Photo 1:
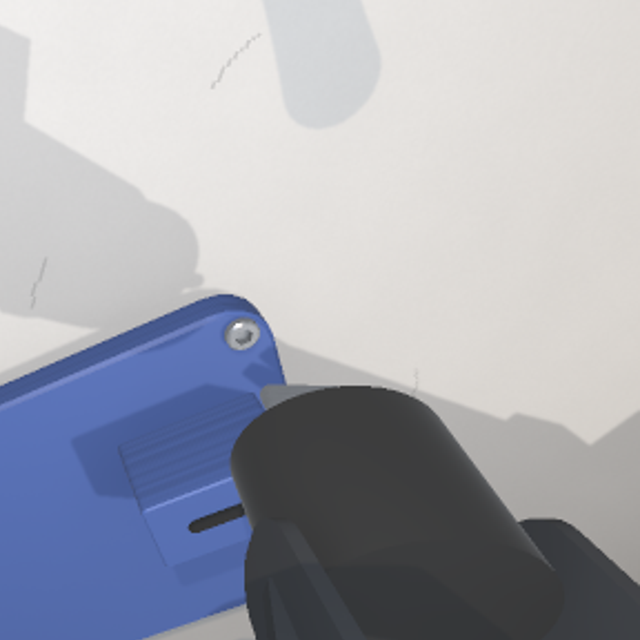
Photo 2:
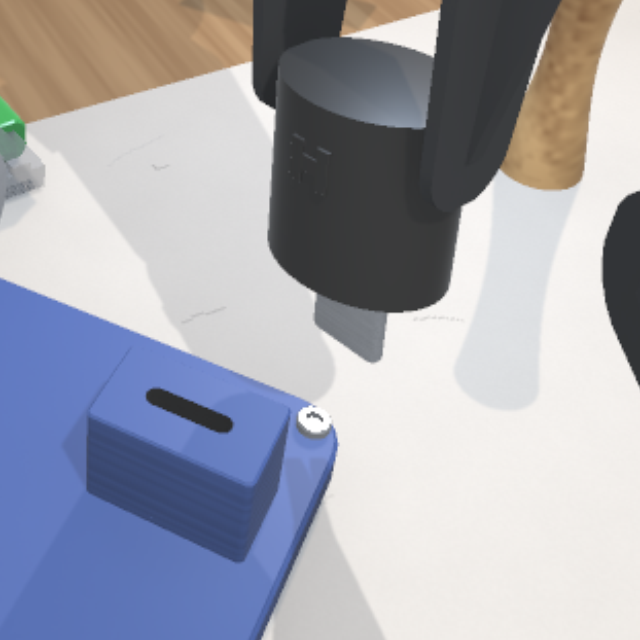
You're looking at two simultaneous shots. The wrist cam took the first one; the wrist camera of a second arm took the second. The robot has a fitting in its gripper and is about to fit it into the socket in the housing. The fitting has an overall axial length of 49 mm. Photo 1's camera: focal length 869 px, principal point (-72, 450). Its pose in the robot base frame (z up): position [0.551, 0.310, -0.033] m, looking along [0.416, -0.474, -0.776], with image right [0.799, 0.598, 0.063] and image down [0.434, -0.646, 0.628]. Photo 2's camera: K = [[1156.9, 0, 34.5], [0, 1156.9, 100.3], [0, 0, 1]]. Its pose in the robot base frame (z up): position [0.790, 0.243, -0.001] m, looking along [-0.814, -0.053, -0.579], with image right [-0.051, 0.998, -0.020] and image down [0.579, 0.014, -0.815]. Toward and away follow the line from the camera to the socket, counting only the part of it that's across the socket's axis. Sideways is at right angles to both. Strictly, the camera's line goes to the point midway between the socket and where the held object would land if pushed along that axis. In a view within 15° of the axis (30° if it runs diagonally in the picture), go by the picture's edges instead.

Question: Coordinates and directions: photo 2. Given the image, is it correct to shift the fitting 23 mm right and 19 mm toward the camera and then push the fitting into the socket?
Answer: Not yet. That move goes the wrong way. Swing the fitting's back end 3° right and 6° toward the camera, pivoting on its tip. Twist it 26° counterclockwise, as seen from its back end. Shift the fitting 23 mm left and 19 mm toward the camera. Then push it straight in.
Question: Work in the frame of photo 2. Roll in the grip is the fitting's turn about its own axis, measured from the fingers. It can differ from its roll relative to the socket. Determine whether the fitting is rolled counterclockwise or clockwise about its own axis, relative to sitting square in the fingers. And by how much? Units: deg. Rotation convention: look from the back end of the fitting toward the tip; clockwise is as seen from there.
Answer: 0°
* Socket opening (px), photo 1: (226, 515)
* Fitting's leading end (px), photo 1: (301, 392)
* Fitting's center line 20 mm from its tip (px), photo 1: (342, 467)
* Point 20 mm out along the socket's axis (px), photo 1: (265, 597)
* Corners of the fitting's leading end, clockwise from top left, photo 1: (263, 384), (344, 386), (339, 400), (259, 397)
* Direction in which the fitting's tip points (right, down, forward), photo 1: [0.05, -0.59, 0.80]
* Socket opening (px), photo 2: (188, 410)
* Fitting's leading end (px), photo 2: (346, 340)
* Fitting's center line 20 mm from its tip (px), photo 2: (357, 241)
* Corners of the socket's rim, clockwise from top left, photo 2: (152, 384), (236, 420), (227, 436), (142, 400)
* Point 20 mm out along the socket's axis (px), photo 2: (196, 321)
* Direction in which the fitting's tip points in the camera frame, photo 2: [0.04, 0.88, 0.48]
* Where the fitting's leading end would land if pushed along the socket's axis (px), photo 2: (344, 350)
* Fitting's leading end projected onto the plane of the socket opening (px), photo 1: (295, 383)
